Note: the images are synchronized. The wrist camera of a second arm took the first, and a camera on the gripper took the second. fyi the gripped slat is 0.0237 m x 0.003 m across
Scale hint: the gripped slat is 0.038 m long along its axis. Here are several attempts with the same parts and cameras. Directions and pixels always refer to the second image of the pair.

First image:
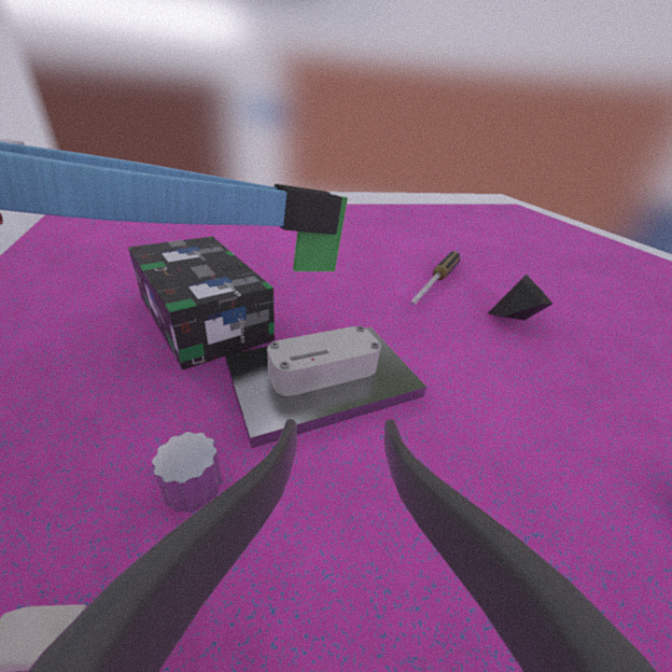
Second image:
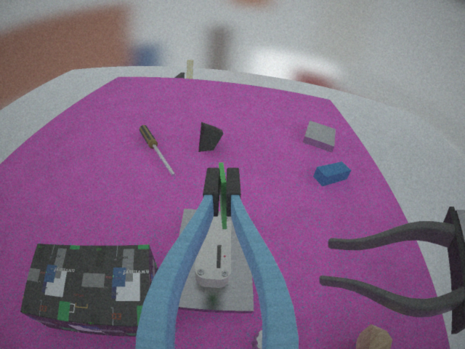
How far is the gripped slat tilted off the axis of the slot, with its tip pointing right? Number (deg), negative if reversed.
6

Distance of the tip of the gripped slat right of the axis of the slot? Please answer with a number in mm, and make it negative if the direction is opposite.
0.0

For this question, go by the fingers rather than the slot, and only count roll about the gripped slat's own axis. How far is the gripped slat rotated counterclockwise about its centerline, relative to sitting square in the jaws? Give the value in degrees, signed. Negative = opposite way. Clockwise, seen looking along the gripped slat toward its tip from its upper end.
6
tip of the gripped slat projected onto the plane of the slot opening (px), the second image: (218, 256)

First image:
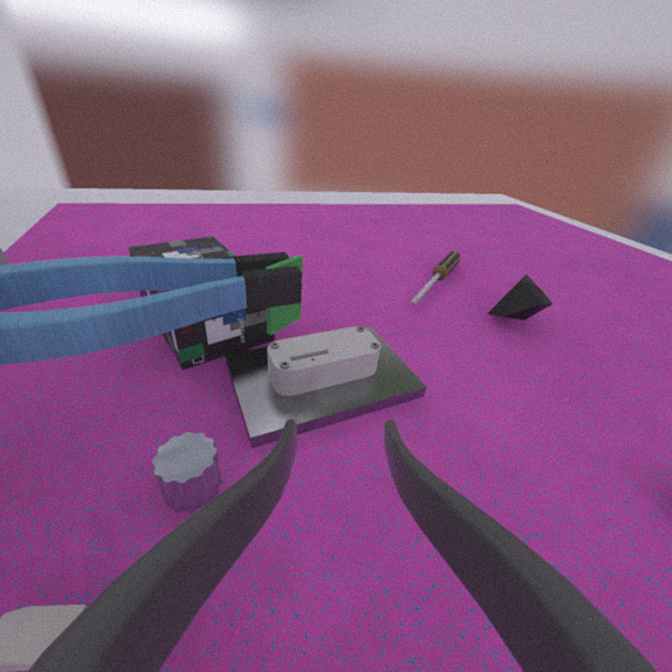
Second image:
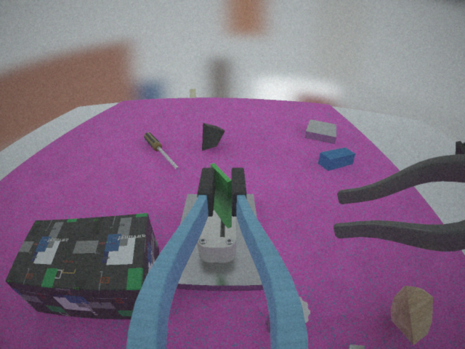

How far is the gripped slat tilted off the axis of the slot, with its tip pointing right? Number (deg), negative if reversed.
0

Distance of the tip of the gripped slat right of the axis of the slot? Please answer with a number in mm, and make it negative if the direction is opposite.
-0.6

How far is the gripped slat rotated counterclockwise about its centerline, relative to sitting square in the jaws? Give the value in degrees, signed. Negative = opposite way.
28
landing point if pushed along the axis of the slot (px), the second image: (222, 240)
